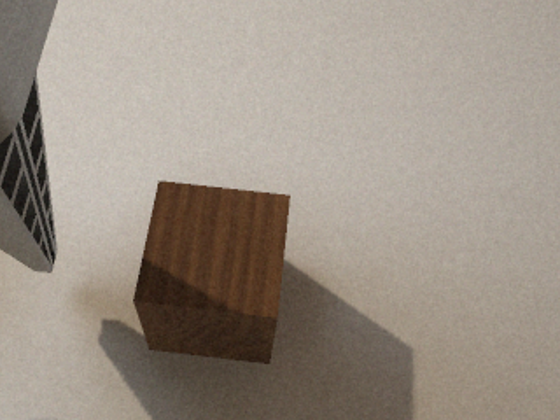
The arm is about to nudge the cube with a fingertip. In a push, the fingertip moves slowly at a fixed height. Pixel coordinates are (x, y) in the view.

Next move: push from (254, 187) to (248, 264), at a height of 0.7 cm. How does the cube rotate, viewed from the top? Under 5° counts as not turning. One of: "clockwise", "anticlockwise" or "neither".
clockwise
